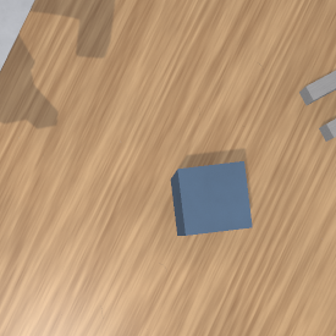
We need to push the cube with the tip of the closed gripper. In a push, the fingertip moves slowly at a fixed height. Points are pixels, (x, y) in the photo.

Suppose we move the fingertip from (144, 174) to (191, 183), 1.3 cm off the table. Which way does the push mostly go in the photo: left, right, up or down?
right

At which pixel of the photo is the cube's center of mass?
(208, 201)

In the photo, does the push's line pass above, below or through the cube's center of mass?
Above it

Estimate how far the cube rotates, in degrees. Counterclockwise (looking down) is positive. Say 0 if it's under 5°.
-20
